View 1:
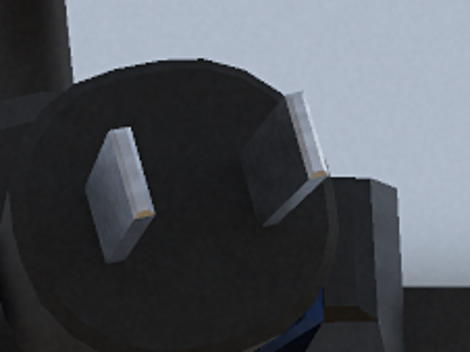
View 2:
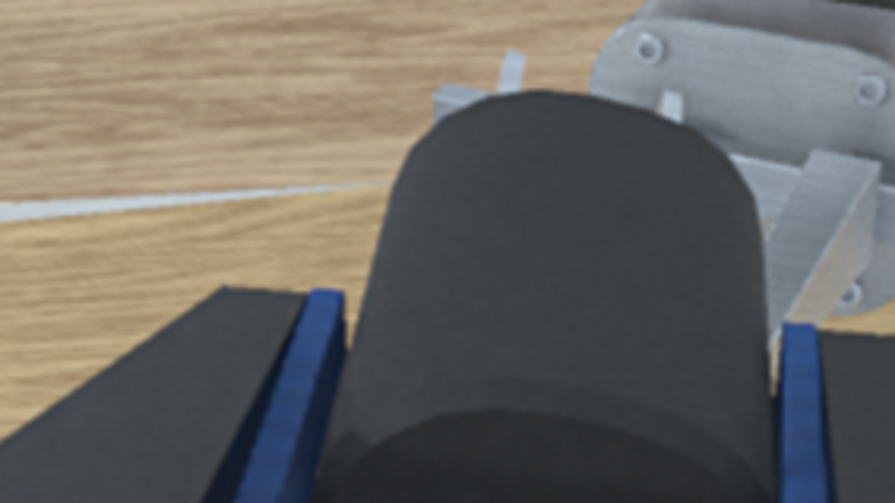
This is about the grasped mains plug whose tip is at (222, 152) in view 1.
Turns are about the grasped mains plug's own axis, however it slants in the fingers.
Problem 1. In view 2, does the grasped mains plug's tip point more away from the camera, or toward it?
Away
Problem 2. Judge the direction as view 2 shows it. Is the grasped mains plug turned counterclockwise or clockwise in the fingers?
Clockwise
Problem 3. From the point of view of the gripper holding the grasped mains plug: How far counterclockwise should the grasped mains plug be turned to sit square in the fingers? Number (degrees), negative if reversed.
13
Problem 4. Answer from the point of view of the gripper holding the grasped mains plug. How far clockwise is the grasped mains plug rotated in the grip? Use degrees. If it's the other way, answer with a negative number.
13
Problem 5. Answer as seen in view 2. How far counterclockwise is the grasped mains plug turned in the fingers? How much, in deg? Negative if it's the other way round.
-13
